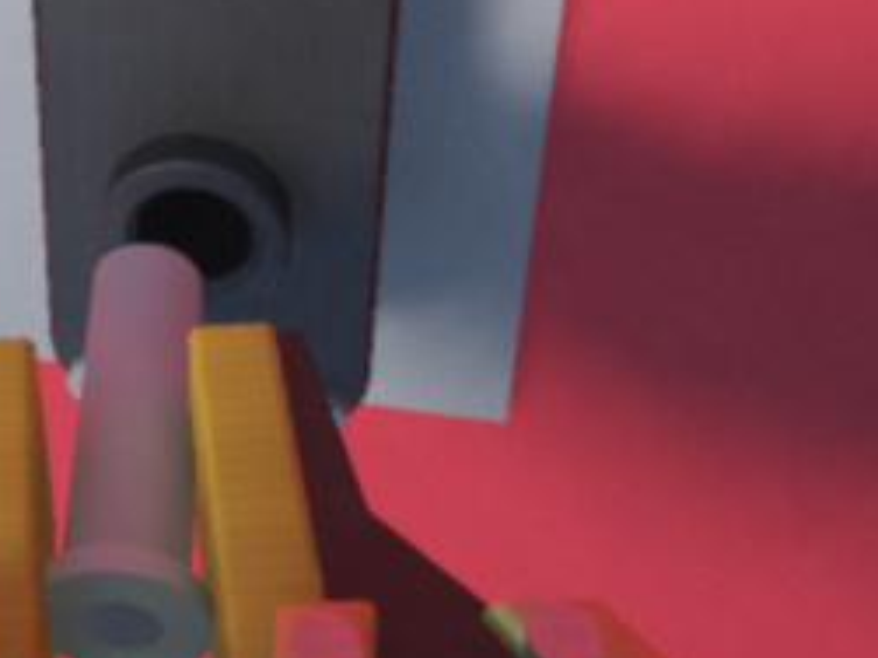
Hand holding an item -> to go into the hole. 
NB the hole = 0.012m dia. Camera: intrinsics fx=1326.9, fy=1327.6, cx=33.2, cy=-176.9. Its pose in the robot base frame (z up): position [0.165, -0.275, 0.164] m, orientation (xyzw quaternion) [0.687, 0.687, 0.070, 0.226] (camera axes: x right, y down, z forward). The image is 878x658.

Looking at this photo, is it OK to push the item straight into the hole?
No. Swing the item's tail end 5° left and 5° toward the camera, pivoting on its tip. Shift the item 3.6 mm right and 1.8 mm away from the camera. Then guide it straight in.
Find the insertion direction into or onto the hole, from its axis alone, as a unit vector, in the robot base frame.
[0.00, 0.00, -1.00]
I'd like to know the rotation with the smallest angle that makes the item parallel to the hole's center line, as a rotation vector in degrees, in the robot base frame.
[4, -5, 0]
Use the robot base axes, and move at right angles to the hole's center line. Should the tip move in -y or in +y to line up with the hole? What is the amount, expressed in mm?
+y, 3.3 mm
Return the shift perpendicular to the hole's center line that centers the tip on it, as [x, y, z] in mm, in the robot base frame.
[2.3, 3.3, 0.0]
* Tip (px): [147, 282]
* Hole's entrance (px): [192, 242]
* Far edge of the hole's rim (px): [184, 286]
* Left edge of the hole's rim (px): [134, 229]
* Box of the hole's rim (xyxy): [134, 194, 251, 288]
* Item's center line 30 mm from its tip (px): [124, 593]
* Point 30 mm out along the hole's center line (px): [153, 494]
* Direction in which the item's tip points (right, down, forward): [0.13, -0.49, 0.86]
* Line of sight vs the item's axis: 49°
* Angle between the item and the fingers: 9°
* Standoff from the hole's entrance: 8.8 mm
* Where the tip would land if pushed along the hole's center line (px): [159, 220]
